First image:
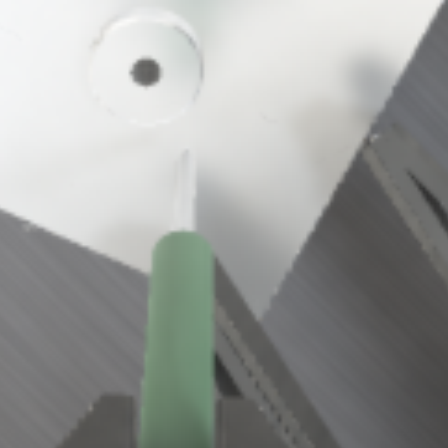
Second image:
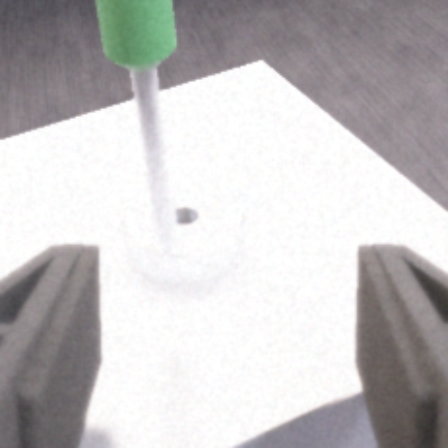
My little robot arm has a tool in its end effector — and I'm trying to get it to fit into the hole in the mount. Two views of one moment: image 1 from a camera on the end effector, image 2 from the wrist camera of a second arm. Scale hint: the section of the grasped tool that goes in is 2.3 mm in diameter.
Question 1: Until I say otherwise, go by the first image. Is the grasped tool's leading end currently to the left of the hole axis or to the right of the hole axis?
Right
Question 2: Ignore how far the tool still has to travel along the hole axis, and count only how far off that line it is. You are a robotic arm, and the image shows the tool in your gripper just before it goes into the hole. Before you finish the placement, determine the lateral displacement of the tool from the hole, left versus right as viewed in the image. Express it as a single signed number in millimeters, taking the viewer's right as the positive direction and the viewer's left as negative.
+5 mm
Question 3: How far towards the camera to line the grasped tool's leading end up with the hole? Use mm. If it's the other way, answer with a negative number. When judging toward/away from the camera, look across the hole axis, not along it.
+8
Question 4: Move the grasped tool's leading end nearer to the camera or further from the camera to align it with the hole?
Nearer
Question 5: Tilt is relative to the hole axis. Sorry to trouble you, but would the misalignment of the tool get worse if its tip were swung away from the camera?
No
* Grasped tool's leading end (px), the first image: x=186, y=149
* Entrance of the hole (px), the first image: x=145, y=72
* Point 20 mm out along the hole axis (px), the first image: x=139, y=141
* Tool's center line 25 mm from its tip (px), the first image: x=182, y=257
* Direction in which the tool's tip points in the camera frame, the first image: [-0.02, -0.35, 0.94]
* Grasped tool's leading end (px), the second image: x=168, y=256
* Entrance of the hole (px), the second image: x=183, y=215
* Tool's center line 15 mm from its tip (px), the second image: x=152, y=137
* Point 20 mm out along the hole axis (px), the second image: x=171, y=59
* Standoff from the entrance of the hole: 3 mm
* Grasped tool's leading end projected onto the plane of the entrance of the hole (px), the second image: x=170, y=275
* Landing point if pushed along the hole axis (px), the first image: x=186, y=140
